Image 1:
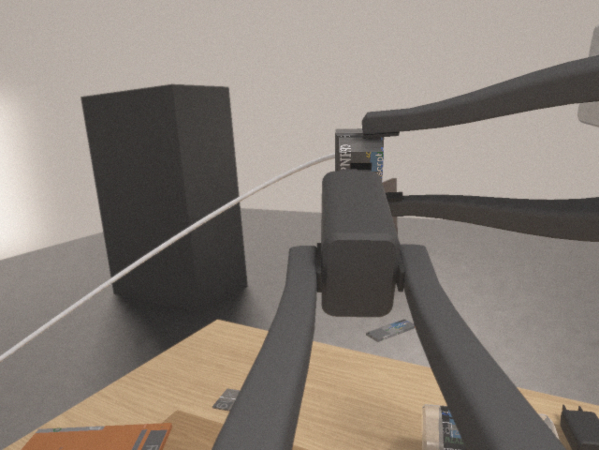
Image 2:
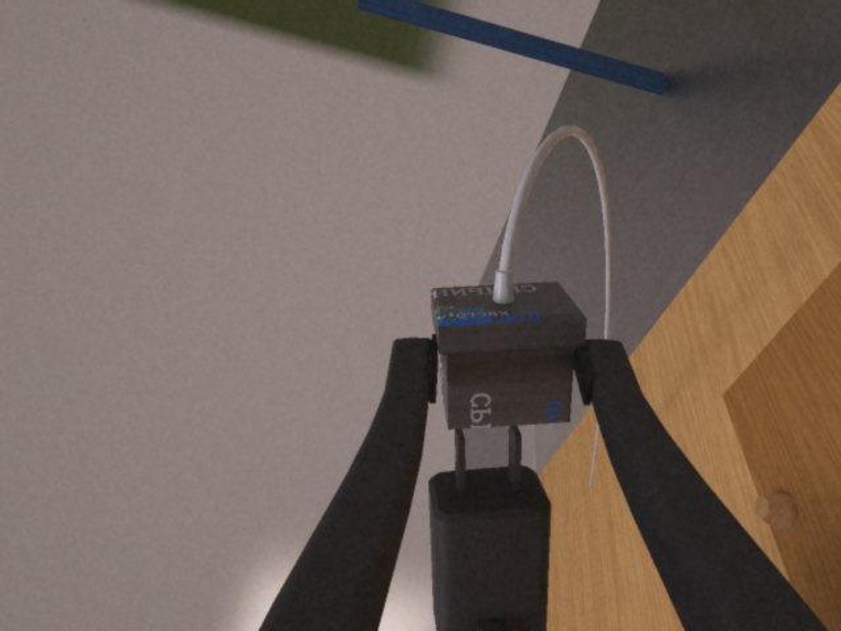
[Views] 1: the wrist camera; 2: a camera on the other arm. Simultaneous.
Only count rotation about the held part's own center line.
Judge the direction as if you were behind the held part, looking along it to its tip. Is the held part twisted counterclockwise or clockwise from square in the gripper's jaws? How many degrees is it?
clockwise, 2°
